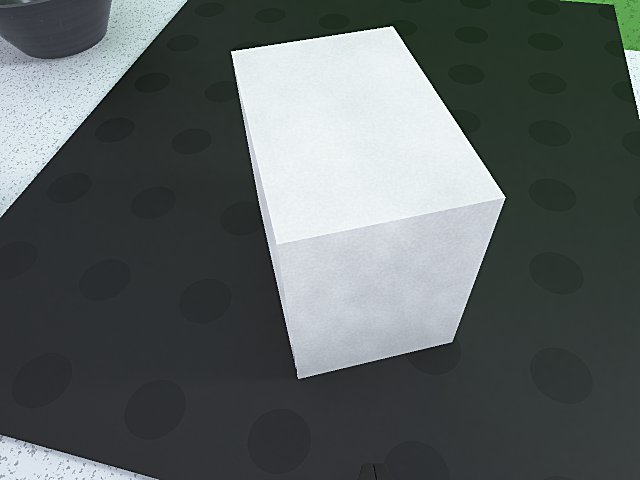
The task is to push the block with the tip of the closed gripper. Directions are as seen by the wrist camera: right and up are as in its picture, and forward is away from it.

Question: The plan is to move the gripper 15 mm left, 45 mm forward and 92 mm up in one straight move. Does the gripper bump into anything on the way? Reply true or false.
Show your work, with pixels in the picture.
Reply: Path of the gripper's tip: [373, 471] to [321, 173]
Height above the table: 13 mm to 36 mm
After 39 mm, a finger hits the block at [343, 334].
Answer: true

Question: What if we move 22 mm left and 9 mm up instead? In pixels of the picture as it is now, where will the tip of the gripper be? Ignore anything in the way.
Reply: [297, 439]
